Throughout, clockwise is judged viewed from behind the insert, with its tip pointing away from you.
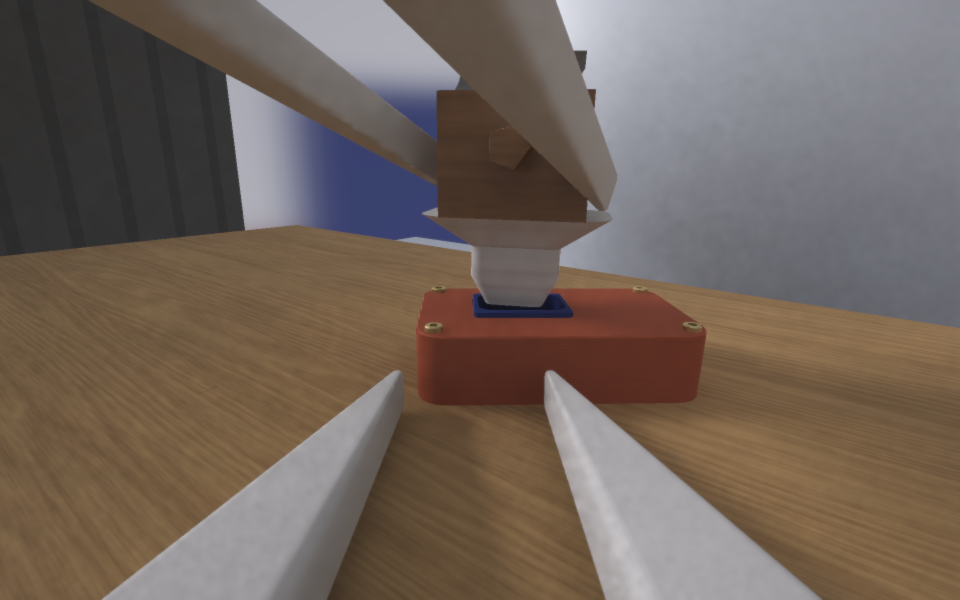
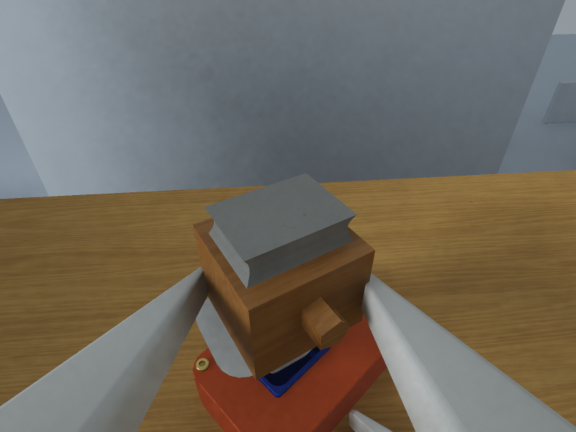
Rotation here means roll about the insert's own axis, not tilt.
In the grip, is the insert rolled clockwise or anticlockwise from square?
Anticlockwise
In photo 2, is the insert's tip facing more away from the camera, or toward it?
Away
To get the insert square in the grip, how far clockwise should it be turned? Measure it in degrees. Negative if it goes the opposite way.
31
